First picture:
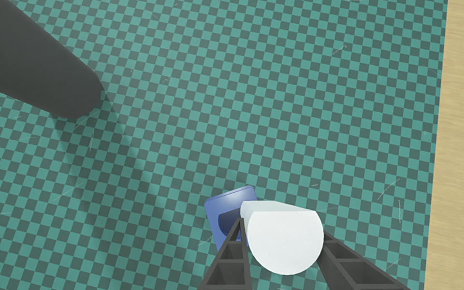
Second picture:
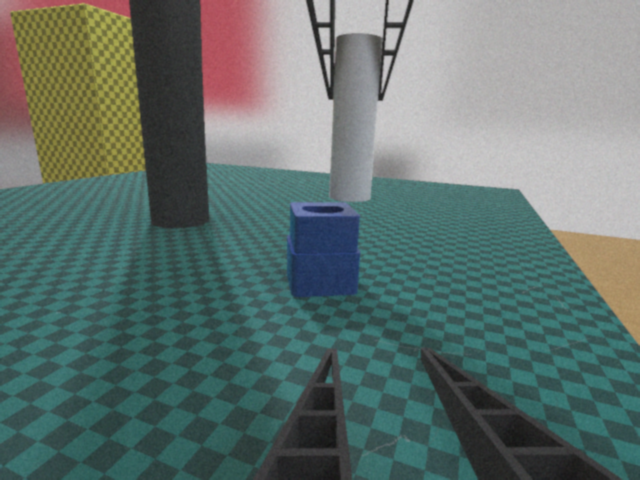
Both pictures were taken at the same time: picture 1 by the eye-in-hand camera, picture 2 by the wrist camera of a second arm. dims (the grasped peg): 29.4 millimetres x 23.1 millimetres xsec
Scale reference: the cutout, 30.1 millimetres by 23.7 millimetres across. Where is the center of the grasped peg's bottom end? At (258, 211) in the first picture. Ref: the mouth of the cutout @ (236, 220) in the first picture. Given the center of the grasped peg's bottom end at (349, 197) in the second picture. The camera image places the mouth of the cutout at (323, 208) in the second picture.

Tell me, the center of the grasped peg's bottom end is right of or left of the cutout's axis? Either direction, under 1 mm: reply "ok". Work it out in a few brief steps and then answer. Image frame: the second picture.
Leading end at (349, 197), cutout at (323, 208)
Gap along the axis ≈ 7.8 mm
Pushed straight in, it lands at (348, 208)
Its miss has a component of 25.8 px right
Scale that way ≈ 1.4 px/mm
Offset = 25.8 / 1.4 = 18.4 mm
=> right
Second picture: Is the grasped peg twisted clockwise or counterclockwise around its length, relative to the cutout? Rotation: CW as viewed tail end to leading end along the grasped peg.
clockwise
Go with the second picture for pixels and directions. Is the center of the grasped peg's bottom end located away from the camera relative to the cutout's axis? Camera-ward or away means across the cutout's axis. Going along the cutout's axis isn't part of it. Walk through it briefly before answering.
Leading end at (349, 197), cutout at (323, 208)
Gap along the axis ≈ 7.8 mm
Pushed straight in, it lands at (348, 208)
Its miss has a component of 1.7 px away from the camera
Scale that way ≈ 0.3 px/mm
Offset = 1.7 / 0.3 = 5.7 mm
=> yes
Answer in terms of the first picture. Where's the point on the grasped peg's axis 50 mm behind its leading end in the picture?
(267, 218)
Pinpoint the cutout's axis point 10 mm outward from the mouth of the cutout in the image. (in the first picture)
(236, 221)
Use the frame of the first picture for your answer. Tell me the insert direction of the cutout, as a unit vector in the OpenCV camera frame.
[0.01, 0.18, 0.98]
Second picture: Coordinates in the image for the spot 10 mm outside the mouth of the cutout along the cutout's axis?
(323, 194)
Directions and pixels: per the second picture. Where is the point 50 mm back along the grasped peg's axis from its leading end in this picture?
(353, 124)
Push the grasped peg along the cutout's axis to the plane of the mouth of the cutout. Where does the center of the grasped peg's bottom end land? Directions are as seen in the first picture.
(257, 210)
